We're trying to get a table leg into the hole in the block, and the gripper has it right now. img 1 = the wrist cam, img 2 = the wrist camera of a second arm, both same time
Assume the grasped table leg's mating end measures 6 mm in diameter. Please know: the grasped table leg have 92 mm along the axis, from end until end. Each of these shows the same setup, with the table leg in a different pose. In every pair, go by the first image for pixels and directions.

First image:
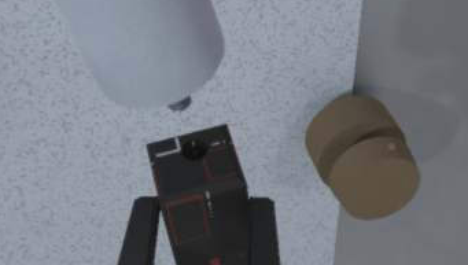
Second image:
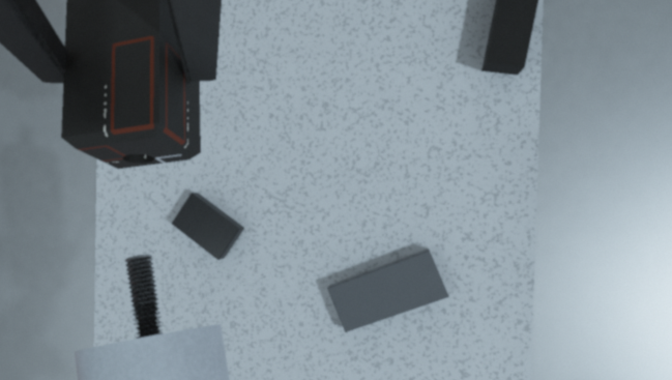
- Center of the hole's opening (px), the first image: (194, 149)
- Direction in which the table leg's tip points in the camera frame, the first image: [0.21, 0.66, 0.72]

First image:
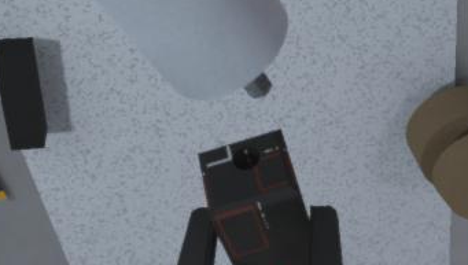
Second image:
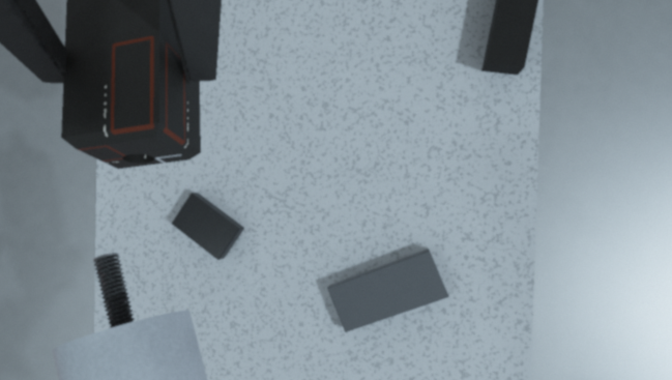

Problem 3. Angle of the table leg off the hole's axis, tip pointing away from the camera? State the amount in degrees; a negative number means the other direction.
-4
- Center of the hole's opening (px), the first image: (246, 158)
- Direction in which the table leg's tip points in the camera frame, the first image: [0.47, 0.61, 0.64]

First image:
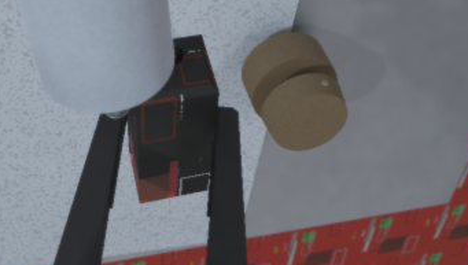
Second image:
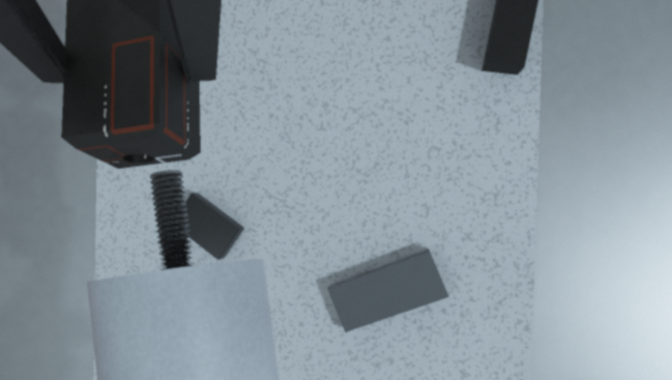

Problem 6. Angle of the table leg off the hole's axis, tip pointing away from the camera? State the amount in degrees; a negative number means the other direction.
-6
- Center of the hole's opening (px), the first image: (171, 55)
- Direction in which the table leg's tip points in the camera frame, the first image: [0.01, 0.69, 0.73]

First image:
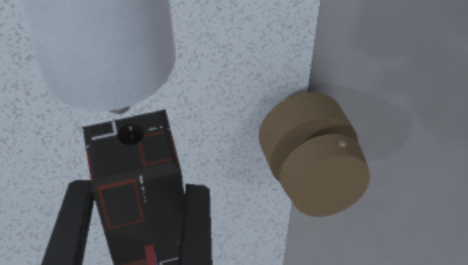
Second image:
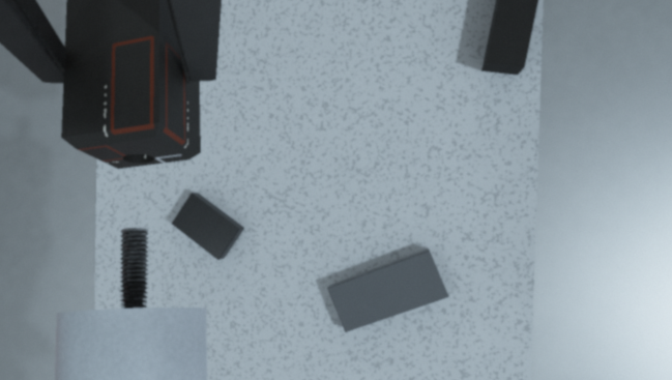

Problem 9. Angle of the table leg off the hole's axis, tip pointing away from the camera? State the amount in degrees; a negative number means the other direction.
1
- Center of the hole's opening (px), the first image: (131, 134)
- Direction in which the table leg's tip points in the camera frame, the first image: [0.01, 0.67, 0.74]
